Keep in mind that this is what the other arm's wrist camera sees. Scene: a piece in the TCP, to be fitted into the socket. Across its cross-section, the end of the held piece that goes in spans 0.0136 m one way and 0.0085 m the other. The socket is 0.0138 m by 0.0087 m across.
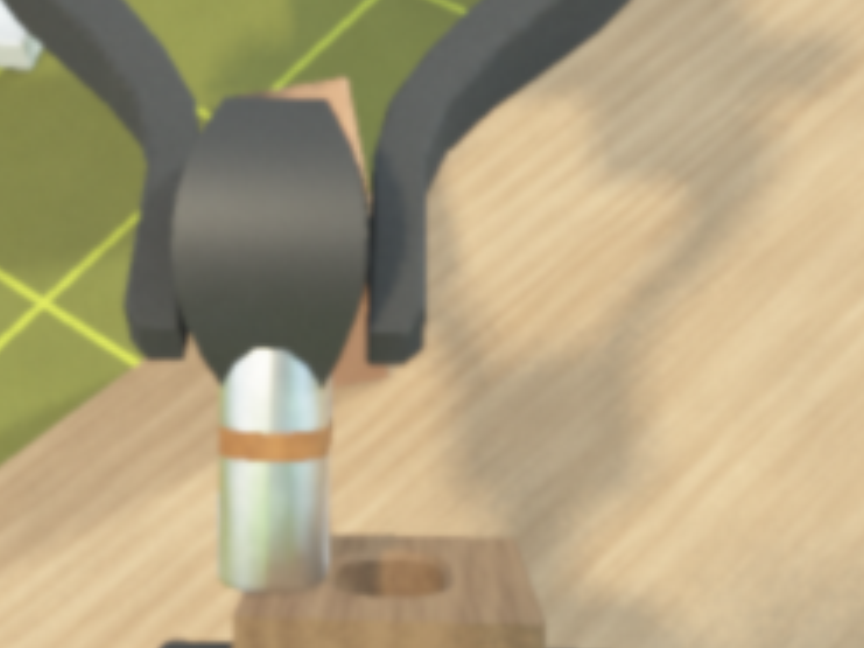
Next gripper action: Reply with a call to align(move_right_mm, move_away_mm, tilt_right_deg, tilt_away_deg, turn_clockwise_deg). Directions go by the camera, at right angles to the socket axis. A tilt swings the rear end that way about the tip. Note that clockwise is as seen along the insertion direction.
align(9.2, 0.9, 0, 0, 0)

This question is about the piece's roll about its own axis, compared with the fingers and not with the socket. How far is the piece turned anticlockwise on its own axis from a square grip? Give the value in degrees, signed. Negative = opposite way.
0
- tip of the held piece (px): [274, 572]
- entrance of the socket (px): [390, 572]
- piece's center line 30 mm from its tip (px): [279, 190]
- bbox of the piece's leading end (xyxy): [220, 553, 326, 593]
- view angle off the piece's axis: 76 deg
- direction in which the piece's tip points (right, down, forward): [-0.02, 1.00, 0.08]
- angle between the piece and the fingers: 43 deg
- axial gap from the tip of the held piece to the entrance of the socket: 0 mm
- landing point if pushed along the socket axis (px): [274, 573]
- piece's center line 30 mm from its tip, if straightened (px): [279, 190]
